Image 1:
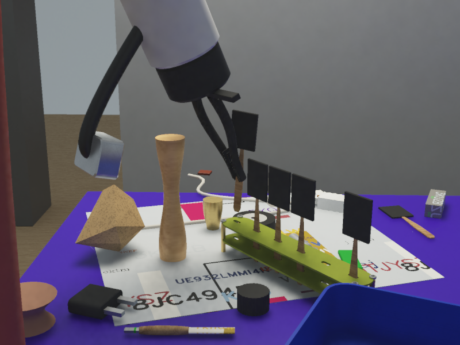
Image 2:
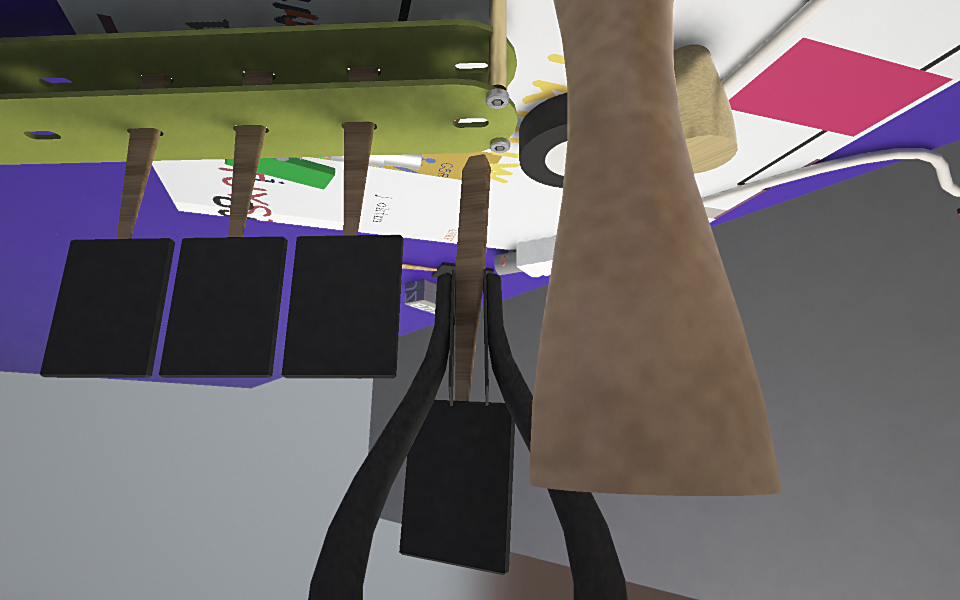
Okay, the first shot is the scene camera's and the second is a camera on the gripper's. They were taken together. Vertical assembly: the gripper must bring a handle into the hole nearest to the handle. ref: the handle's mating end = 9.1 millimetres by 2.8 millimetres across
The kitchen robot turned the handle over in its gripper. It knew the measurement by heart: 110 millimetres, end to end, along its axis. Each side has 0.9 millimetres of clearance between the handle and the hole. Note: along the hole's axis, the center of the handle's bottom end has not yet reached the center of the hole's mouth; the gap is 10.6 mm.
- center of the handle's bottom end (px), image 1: [236, 211]
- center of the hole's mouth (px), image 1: [236, 221]
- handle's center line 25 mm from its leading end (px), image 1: [238, 189]
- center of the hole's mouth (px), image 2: [470, 123]
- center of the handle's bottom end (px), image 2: [477, 156]
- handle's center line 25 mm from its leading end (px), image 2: [472, 237]
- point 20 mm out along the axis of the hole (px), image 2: [469, 184]
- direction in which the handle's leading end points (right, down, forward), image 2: [0.06, -0.98, 0.21]
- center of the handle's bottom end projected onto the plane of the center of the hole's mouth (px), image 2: [477, 124]
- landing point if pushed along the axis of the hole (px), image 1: [236, 220]
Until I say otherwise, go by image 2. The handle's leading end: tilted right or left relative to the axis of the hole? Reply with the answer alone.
right
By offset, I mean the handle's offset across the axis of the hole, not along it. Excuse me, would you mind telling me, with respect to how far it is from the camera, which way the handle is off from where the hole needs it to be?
Too far from the camera
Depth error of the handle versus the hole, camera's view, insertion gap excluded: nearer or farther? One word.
farther
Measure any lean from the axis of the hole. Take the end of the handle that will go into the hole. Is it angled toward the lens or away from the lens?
Toward the lens
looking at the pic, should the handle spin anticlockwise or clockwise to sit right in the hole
clockwise
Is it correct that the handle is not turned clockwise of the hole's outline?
Yes
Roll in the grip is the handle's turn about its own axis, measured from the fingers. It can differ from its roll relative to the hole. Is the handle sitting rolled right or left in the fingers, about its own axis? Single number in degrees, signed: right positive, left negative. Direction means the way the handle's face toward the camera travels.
-27
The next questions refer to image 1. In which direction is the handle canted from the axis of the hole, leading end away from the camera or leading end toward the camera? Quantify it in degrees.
0 degrees
